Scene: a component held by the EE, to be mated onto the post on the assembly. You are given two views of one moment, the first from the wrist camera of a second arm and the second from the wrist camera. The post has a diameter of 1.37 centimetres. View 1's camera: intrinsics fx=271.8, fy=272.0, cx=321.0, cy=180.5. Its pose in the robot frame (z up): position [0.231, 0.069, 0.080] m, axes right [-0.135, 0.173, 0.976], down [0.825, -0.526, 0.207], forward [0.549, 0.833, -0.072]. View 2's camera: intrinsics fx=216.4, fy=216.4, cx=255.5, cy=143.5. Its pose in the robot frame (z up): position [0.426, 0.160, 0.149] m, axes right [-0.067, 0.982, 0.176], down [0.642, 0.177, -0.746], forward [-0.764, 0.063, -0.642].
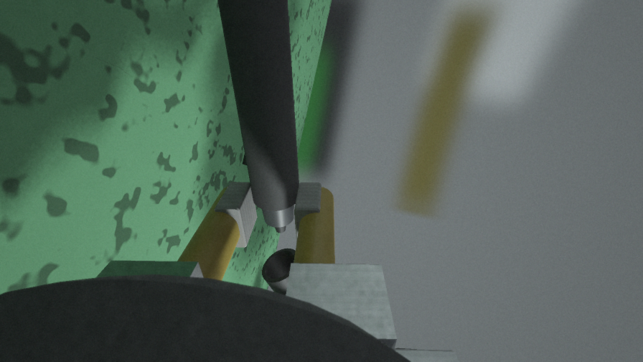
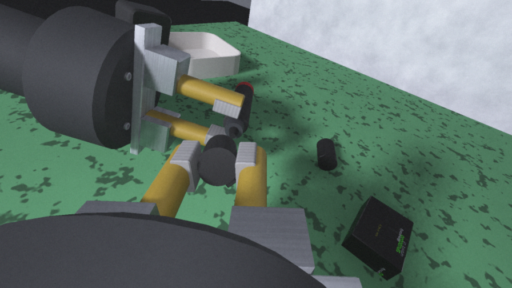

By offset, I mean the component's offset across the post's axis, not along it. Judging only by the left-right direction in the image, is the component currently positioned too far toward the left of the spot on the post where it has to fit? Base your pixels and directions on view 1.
Yes

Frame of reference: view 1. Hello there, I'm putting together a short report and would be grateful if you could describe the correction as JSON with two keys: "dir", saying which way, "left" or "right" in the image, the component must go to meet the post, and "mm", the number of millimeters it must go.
{"dir": "right", "mm": 2.2}

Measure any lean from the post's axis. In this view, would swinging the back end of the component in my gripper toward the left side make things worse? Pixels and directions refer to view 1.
No

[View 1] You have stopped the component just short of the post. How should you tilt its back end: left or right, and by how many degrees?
Left, 20°

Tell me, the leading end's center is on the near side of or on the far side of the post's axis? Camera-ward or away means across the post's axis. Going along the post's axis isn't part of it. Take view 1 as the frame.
near side

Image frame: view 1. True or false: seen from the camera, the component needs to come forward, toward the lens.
False

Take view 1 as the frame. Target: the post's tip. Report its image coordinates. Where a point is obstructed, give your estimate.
[280, 229]

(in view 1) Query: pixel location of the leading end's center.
[280, 264]

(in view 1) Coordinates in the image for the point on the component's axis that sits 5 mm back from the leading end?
[284, 270]

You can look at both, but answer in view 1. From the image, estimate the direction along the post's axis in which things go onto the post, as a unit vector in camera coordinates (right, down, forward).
[-0.01, -0.85, -0.53]

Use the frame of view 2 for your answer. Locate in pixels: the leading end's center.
[221, 149]

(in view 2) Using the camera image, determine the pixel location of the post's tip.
[232, 136]

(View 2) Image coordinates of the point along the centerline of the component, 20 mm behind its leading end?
[219, 159]

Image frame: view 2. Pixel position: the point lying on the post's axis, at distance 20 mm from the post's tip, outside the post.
[227, 153]

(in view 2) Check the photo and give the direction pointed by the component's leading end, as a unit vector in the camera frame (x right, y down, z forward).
[-0.11, -0.23, 0.97]

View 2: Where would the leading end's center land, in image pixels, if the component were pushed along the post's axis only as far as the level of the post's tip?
[225, 135]

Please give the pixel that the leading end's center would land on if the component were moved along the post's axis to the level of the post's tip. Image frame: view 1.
[276, 236]
